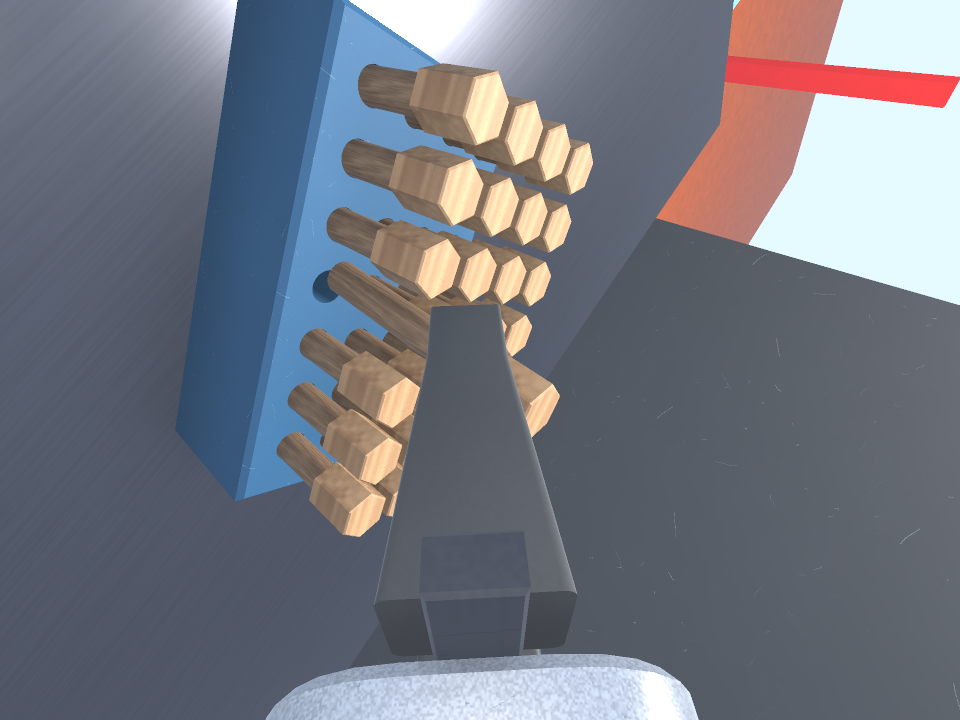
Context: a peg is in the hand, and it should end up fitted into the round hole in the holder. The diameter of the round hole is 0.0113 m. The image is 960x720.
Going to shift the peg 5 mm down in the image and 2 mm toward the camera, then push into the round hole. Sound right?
No. Tilt the peg's tail end 4° up in the image, pivoting on its tip. Then make that move, and slide it straight in.

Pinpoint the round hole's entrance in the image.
(327, 286)

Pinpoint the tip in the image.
(342, 277)

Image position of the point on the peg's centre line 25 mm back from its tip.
(390, 310)

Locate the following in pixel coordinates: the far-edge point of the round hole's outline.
(339, 293)

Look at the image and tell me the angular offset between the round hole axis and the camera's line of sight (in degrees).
40

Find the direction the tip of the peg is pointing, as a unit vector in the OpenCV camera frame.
[-0.72, -0.49, 0.49]

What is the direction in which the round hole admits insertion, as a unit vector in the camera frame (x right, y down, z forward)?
[-0.75, -0.42, 0.51]

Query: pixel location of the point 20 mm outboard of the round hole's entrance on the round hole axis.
(366, 309)

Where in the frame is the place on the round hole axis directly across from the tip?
(330, 288)

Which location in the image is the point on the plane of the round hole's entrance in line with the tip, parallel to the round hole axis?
(338, 275)

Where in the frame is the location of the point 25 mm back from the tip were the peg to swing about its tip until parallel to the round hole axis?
(391, 304)
